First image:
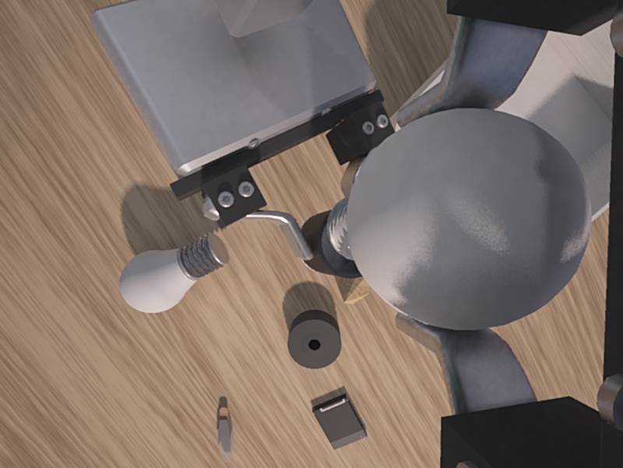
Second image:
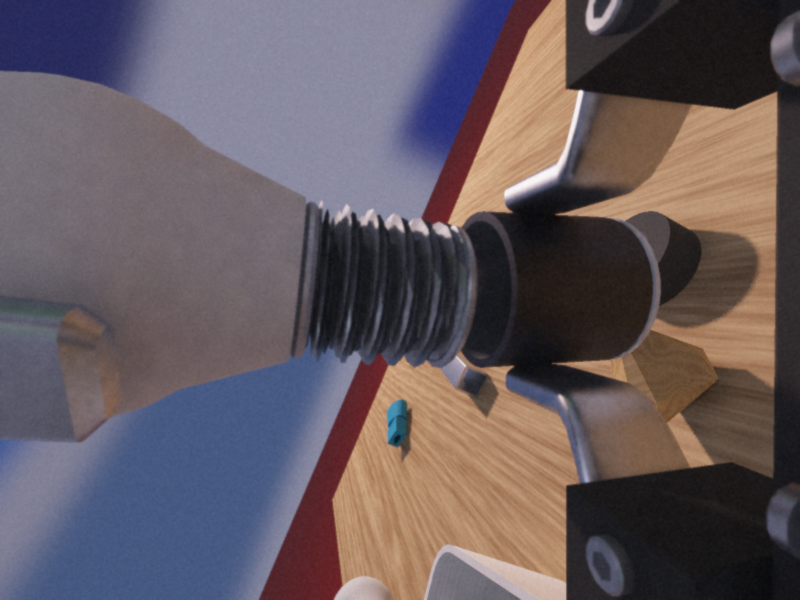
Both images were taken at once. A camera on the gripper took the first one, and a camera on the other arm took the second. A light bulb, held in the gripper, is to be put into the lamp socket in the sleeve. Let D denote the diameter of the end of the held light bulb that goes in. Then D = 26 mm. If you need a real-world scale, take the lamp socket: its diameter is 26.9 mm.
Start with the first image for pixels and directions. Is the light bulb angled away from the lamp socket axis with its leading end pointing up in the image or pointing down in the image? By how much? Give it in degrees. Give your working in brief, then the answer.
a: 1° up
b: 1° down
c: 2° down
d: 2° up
Leading end at (357, 227)
50 mm back along its center line: (438, 221)
If it were straight, that would be at (457, 214)
The difference has a component of 6.1 px down in the image
At about 4.3 px/mm, that's 6.1 / 4.3 = 1.4 mm
Its back end leans asin(1.4 / 50) = 2° that way, so its leading end points up in the image
Final answer: d
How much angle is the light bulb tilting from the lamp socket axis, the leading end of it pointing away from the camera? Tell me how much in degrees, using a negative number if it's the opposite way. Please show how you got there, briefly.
If it were straight, the light bulb would be seen about 28° from end-on
It's seen about 22° from end-on
Its back end leans 28 - 22 = 6° closer to the camera, so its leading end points farther from the camera
Final answer: 6
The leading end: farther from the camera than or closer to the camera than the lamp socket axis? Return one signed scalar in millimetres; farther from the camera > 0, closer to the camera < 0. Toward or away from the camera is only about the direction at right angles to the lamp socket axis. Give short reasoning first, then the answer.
The first image: leading end at (357, 227), lamp socket at (351, 241)
The second image: leading end at (446, 296), lamp socket at (475, 290)
Let g be the gap along the axis, d the offset away from the first image's camera, and s the offset downward in the first image
s ≈ -5.5 mm
In the first image it looks 2.4 mm out along the axis: 0.45 g + 0.89 d + 0.04 s = 2.4
In the second image it looks 5.1 mm out along the axis: 0.9 g + 0.18 d + 0.39 s = 5.1
Solving: g = 8.3 mm, d = -1.3 mm
Final answer: -1.3
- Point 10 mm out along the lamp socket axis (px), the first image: (363, 241)
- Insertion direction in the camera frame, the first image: [-0.33, 0.04, 0.94]
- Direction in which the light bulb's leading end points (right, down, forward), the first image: [-0.23, 0.01, 0.97]
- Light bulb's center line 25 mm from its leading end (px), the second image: (303, 280)
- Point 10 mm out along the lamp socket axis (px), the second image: (427, 290)
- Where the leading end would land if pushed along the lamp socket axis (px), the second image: (489, 295)
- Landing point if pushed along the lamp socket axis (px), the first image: (347, 228)
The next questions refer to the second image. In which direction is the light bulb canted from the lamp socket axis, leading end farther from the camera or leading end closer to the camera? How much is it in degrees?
1° farther
